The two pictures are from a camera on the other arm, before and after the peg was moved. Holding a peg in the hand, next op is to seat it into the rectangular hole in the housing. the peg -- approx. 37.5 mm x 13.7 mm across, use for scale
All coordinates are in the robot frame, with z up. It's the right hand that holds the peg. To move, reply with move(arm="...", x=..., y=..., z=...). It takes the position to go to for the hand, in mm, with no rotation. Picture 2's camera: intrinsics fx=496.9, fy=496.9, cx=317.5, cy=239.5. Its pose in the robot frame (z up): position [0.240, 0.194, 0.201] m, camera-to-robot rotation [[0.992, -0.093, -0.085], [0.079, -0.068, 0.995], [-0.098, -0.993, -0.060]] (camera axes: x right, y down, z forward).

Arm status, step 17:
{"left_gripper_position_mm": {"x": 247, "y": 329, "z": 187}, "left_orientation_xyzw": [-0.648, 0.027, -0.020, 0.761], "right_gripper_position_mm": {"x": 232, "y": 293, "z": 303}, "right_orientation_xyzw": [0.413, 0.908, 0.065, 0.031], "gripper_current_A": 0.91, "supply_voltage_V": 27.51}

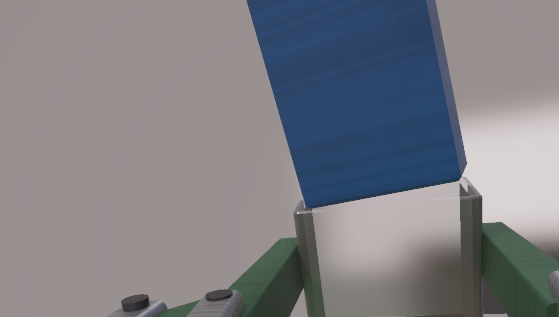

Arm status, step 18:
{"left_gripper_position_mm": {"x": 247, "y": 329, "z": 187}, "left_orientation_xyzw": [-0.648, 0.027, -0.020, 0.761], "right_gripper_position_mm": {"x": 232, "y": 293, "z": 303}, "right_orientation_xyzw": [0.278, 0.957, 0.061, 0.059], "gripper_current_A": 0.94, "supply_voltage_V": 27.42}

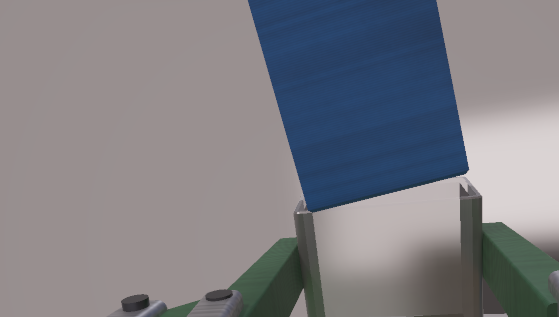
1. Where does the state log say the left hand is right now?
{"x": 247, "y": 329, "z": 187}
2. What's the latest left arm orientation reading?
[-0.648, 0.027, -0.020, 0.761]
